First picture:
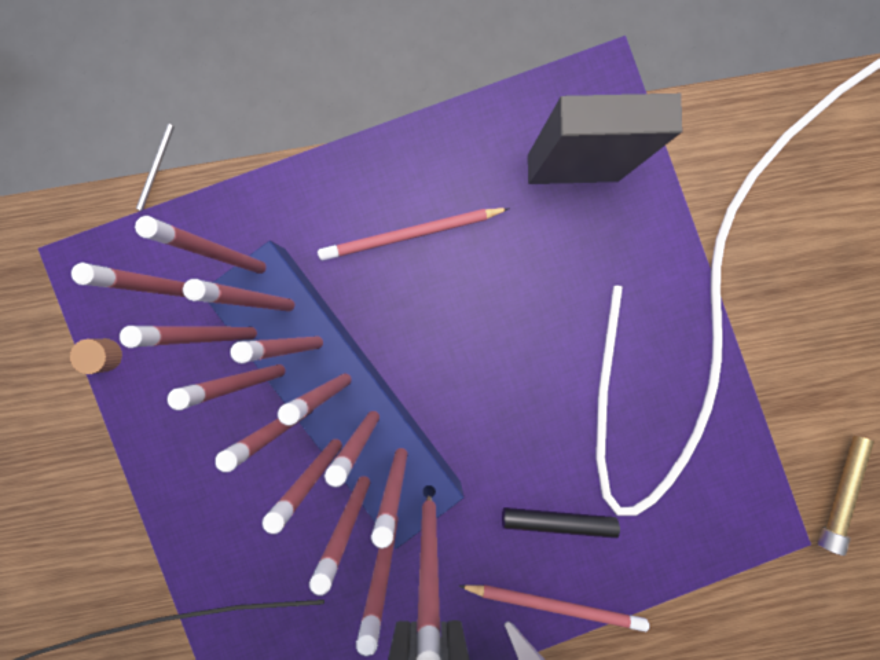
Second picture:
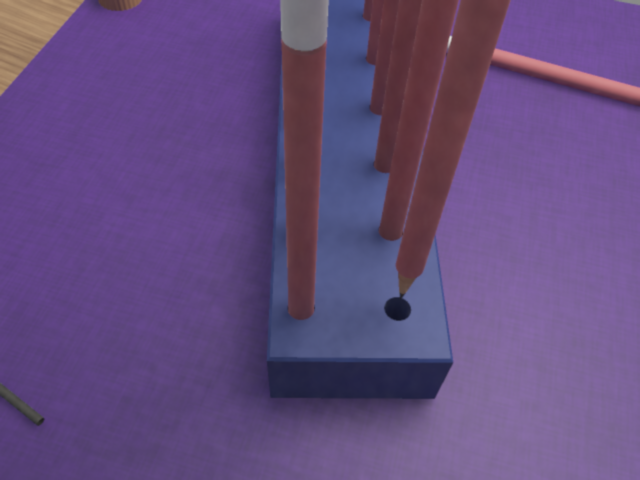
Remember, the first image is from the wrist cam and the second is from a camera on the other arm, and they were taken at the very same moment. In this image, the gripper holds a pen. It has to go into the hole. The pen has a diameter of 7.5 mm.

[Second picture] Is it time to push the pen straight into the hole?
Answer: Yes. It's lined up and straight, so slide it straight in.
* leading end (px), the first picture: (429, 495)
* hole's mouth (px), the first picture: (429, 491)
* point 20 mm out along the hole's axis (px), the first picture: (429, 505)
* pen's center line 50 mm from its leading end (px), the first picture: (428, 536)
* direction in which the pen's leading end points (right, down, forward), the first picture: [-0.02, 0.00, 1.00]
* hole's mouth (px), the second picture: (397, 308)
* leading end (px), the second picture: (400, 297)
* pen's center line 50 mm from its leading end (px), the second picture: (433, 183)
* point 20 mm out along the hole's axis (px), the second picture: (407, 272)
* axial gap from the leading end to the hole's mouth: 7 mm
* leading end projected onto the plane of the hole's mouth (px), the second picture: (397, 308)
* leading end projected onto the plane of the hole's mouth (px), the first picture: (429, 491)
